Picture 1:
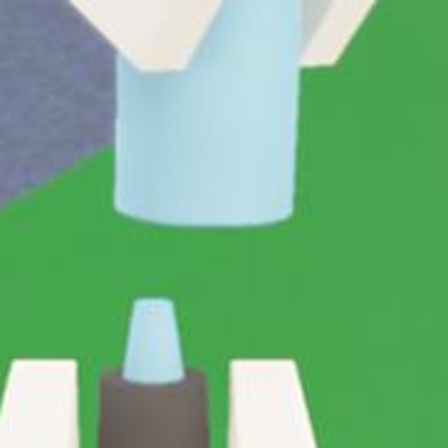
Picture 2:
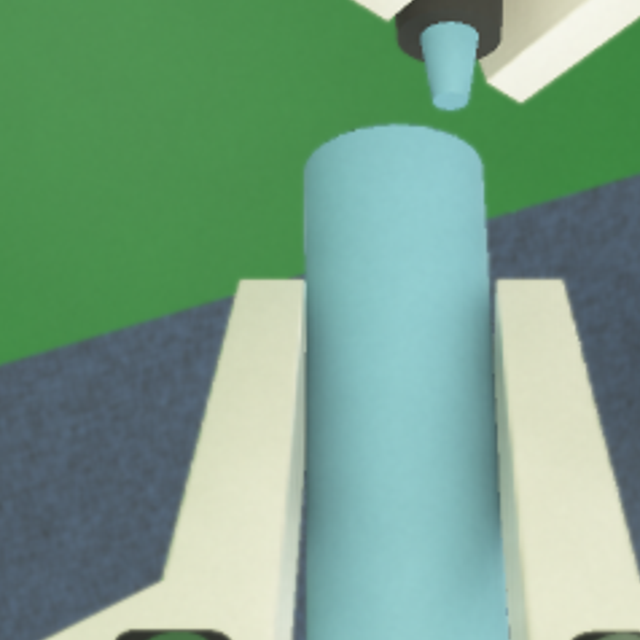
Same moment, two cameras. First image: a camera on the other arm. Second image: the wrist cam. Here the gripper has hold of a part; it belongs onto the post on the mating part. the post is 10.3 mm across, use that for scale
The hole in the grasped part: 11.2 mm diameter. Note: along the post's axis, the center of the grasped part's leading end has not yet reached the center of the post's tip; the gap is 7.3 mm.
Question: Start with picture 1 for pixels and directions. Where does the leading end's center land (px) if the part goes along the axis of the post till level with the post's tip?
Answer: (202, 296)
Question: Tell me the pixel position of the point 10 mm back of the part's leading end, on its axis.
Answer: (207, 92)
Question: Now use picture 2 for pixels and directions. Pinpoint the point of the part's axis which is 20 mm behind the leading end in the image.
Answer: (399, 387)
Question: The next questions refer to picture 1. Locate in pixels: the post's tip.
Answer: (153, 302)
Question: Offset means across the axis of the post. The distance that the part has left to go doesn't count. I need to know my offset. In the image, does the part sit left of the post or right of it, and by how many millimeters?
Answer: Right of it, 4 mm
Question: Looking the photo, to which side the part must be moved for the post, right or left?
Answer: Left
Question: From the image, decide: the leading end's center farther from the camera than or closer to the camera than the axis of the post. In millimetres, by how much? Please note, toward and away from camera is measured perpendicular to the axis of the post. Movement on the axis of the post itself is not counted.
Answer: 3 mm farther
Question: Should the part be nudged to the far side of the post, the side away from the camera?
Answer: No
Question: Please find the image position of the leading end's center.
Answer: (203, 211)
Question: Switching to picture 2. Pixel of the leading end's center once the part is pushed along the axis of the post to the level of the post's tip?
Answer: (392, 93)
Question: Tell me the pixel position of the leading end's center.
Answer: (393, 169)
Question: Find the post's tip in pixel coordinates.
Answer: (450, 101)
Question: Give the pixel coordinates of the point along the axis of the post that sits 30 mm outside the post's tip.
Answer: (457, 429)
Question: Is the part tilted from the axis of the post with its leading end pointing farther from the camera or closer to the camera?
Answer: farther
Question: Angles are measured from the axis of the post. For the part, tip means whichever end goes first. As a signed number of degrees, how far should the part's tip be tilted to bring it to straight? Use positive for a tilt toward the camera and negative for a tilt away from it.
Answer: +3°
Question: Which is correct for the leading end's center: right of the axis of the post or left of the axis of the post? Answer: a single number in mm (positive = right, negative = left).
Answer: -5
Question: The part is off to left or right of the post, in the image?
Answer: Left
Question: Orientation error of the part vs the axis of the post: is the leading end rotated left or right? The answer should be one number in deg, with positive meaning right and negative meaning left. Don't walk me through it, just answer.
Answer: -1
